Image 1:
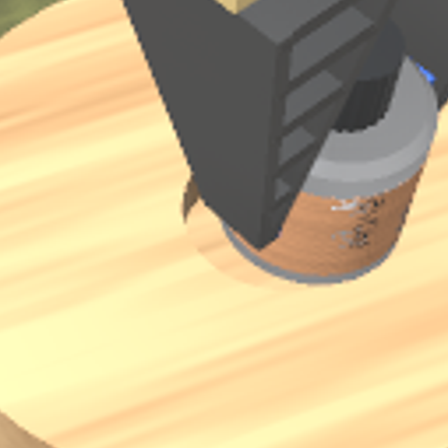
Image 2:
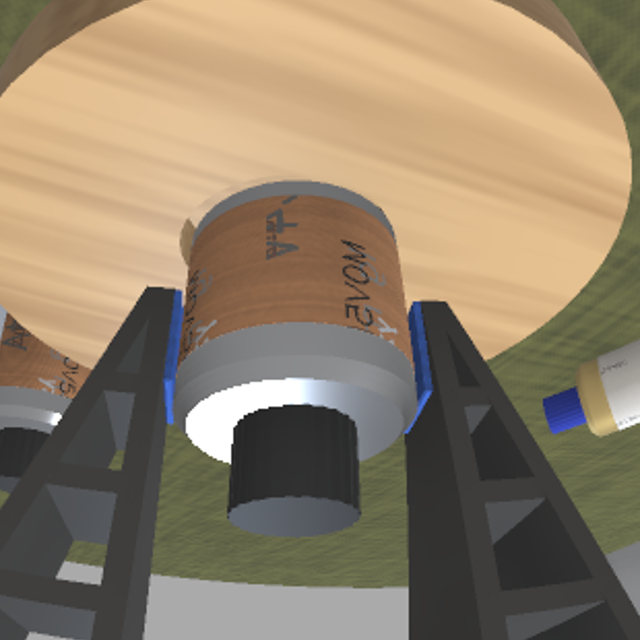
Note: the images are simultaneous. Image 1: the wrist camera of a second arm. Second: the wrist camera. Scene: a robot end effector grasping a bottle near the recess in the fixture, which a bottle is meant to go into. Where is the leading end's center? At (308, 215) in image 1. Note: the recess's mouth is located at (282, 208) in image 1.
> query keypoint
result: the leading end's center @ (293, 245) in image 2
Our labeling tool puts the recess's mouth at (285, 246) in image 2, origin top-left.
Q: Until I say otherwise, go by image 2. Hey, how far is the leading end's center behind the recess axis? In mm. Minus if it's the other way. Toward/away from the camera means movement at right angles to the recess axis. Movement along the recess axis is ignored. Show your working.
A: Image 2: leading end at (293, 245), recess at (285, 246)
Image 1: leading end at (308, 215), recess at (282, 208)
Let g be the gap along the axis, d the offset away from image 2's camera, and s the offset to the right in image 2
s ≈ 1.3 mm
In image 2 it looks -0.2 mm out along the axis: 0.8 g + 0.6 d = -0.2
In image 1 it looks 4.4 mm across the axis (right is positive): -0.85 d - 0.52 s = 4.4
Solving: g = 4.2 mm, d = -6.0 mm
=> -6.0
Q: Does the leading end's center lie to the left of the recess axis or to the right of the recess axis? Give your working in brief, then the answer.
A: Leading end at (293, 245), recess at (285, 246)
Gap along the axis ≈ 4.3 mm
Pushed straight in, it lands at (292, 223)
Its miss has a component of 8.1 px to the right
Scale that way ≈ 6.08 px/mm
Offset = 8.1 / 6.08 = 1.3 mm
=> Right
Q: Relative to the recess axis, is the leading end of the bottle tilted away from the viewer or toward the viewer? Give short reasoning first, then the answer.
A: If it were straight, the bottle would be seen about 53° from end-on
It's seen about 49° from end-on
Its rear end leans 53 - 49 = 4° toward the viewer, so its leading end points away from the viewer
=> Away
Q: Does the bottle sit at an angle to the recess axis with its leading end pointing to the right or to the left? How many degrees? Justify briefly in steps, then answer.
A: Leading end at (293, 245)
30 mm back along its center line: (294, 416)
If it were straight, that would be at (302, 423)
The difference has a component of 7.3 px to the left
At about 7.64 px/mm, that's 7.3 / 7.64 = 1.0 mm
Its rear end leans asin(1.0 / 30) = 2° that way, so its leading end points to the right
=> 2° right
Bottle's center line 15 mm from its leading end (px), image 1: (322, 162)
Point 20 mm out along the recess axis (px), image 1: (290, 135)
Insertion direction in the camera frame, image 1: [0.03, 0.60, 0.80]
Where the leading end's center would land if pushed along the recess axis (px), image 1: (306, 230)
